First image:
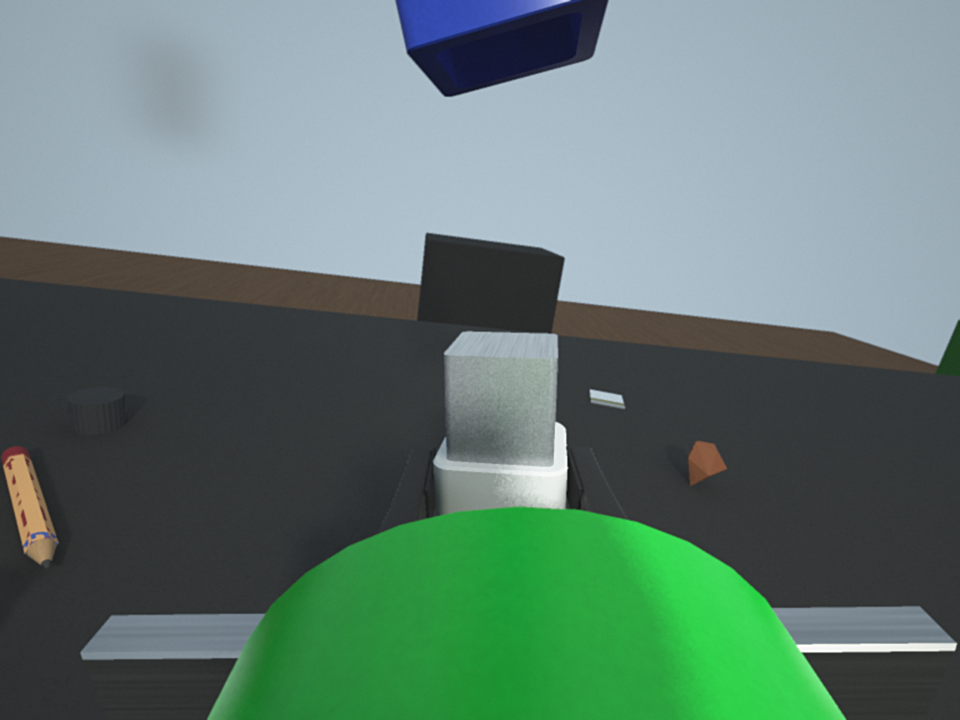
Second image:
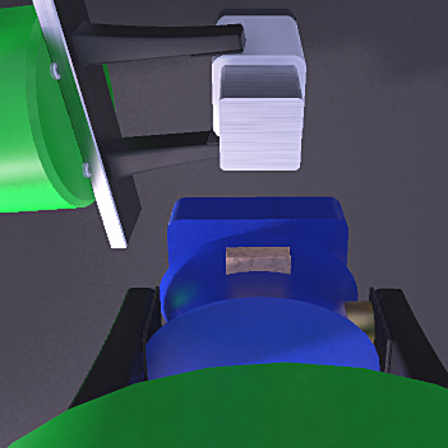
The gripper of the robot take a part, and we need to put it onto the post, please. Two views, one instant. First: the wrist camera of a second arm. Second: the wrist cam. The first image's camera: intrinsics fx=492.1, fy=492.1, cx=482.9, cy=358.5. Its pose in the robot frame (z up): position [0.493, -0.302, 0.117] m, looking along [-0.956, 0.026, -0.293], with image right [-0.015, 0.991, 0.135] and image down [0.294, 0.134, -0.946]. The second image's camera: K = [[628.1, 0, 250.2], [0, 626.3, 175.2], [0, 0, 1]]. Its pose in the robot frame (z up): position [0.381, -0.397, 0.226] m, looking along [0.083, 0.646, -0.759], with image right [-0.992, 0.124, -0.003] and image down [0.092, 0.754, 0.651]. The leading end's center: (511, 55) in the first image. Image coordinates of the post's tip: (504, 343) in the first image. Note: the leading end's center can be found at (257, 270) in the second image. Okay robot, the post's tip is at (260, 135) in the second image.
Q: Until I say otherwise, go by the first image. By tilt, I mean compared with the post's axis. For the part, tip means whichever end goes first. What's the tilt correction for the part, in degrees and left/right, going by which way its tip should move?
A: 11.7° left
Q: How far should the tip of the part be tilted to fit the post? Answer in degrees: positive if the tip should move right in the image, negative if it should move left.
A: -11.7°
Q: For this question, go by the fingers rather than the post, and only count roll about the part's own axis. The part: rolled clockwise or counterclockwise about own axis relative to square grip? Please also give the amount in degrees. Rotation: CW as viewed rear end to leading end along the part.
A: counterclockwise, 0.7 degrees
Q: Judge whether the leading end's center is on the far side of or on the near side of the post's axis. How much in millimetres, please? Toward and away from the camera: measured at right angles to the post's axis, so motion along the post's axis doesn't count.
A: near side, 2.1 mm
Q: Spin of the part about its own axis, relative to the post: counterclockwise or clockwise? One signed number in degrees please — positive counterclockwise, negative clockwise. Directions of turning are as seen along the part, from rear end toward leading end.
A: 0.7
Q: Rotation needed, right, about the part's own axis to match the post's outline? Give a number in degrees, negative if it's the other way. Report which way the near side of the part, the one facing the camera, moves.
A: -0.7
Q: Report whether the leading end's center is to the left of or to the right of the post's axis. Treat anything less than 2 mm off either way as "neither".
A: neither
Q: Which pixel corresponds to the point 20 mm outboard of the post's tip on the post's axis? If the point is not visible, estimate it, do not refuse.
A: (505, 247)
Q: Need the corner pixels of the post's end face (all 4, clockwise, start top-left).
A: (463, 331), (557, 334), (557, 358), (442, 355)
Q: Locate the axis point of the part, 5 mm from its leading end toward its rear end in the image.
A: (506, 25)
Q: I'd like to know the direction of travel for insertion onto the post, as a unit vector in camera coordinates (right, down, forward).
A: [0.00, 0.97, 0.26]
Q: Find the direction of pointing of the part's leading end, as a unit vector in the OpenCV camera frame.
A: [0.21, 0.95, 0.24]
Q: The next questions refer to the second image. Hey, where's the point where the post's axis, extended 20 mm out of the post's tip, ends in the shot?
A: (262, 174)
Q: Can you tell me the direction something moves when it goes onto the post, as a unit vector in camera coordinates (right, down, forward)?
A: [-0.01, -0.54, 0.84]
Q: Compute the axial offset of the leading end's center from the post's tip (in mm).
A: 54.0 mm
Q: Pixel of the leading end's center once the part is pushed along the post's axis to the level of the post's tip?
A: (253, 138)
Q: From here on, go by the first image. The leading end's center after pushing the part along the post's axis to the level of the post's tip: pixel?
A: (508, 345)
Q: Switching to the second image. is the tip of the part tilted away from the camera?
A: yes
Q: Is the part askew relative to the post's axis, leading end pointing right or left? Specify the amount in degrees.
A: right, 0.3 degrees
